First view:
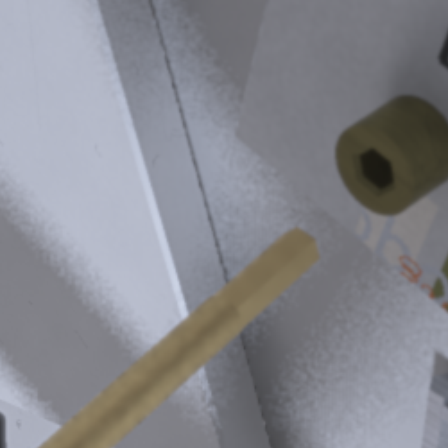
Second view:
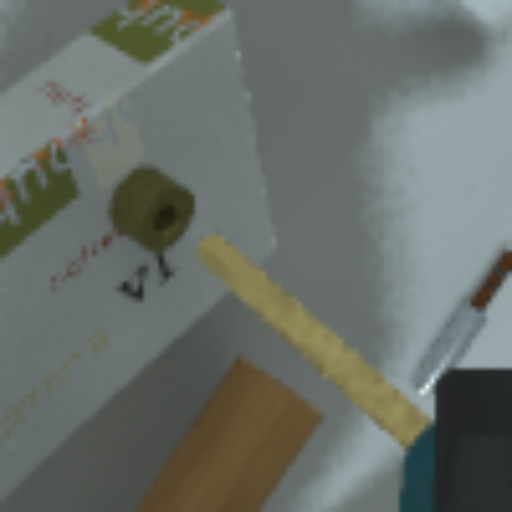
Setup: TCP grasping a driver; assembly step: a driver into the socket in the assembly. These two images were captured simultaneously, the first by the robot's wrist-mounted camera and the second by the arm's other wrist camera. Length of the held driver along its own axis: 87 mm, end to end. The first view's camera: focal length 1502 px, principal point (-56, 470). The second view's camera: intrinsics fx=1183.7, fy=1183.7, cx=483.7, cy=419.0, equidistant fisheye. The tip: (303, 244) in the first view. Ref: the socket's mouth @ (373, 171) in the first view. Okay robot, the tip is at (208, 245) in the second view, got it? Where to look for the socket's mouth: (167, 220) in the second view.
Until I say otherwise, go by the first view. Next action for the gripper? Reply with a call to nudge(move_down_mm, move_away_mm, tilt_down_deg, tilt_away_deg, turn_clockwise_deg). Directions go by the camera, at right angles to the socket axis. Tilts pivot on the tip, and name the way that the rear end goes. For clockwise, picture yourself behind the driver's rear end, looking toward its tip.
nudge(-1.7, -1.7, -6, 3, 1)
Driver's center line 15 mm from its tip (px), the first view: (182, 352)
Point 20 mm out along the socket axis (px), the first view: (193, 292)
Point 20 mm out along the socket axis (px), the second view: (296, 309)
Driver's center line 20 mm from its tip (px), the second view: (331, 356)
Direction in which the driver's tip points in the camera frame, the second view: [-0.70, -0.60, 0.37]
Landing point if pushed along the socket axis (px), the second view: (157, 210)
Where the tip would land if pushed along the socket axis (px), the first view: (373, 196)

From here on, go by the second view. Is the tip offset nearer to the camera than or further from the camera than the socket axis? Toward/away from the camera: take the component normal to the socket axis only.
Nearer

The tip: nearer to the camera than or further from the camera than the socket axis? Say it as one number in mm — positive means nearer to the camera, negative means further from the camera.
+2.4
